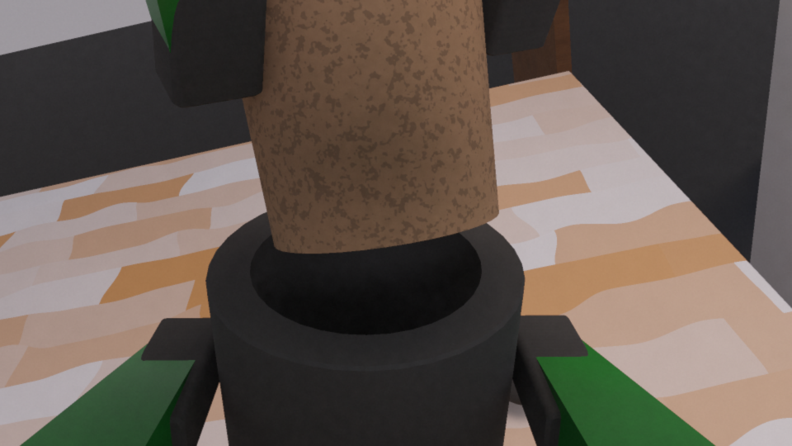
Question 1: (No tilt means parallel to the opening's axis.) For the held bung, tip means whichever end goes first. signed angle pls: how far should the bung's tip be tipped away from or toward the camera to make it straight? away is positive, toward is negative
+21°

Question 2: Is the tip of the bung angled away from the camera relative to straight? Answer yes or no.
no

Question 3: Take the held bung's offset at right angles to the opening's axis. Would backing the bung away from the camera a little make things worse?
No

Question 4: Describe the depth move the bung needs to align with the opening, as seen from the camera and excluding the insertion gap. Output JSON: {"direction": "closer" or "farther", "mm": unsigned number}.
{"direction": "farther", "mm": 2.6}

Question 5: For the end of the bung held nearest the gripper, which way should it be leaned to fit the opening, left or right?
right

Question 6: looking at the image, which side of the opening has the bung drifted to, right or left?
right

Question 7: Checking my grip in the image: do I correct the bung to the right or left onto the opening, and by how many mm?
Left, 2.7 mm
